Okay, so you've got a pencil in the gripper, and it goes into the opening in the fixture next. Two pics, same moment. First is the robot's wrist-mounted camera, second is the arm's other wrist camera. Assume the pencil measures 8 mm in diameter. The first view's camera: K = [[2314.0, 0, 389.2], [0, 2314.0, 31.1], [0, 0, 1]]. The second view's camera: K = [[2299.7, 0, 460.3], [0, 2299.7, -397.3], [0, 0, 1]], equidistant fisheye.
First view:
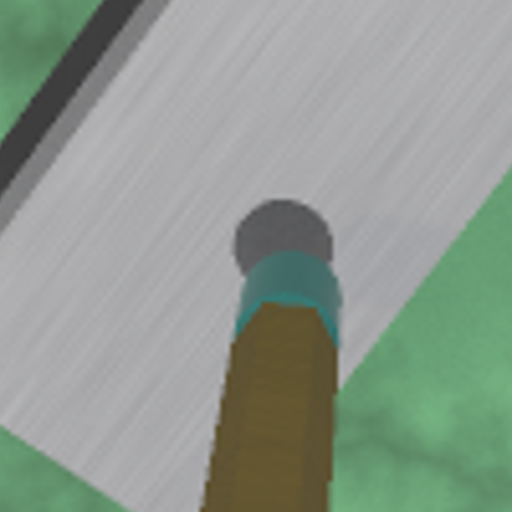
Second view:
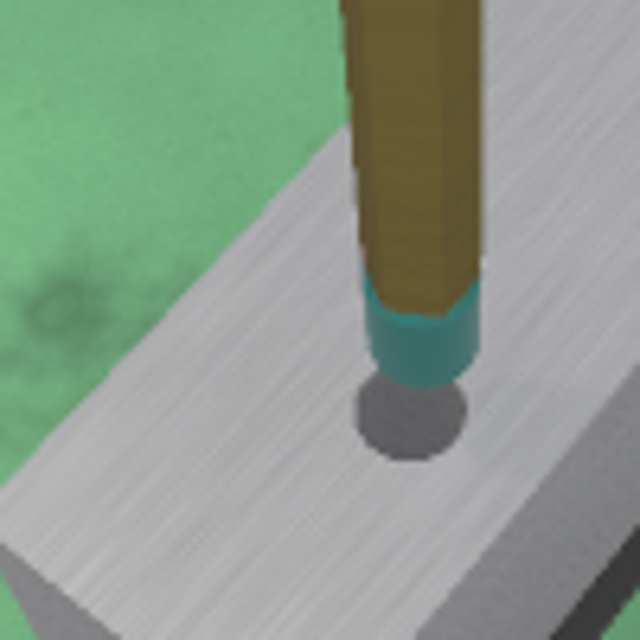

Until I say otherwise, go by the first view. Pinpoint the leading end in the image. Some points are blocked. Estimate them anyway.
[291, 294]
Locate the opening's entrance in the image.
[283, 247]
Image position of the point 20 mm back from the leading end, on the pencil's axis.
[280, 389]
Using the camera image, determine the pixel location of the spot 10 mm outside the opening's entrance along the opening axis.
[277, 286]
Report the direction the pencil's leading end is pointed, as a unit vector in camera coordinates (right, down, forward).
[0.00, -0.22, 0.97]
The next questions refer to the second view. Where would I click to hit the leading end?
[424, 342]
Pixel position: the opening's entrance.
[410, 410]
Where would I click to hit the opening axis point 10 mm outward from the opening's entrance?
[407, 356]
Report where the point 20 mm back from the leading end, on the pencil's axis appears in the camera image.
[419, 210]
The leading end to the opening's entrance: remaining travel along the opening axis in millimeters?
12.2 mm
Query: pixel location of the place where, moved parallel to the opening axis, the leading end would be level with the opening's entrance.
[426, 410]
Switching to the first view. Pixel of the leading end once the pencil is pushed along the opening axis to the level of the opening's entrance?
[297, 246]
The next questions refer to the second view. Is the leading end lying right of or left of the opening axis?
right
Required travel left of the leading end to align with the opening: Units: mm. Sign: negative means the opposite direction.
+1.2
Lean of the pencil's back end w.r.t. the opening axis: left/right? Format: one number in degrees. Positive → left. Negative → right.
0
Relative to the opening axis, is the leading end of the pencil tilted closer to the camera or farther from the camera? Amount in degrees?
0°
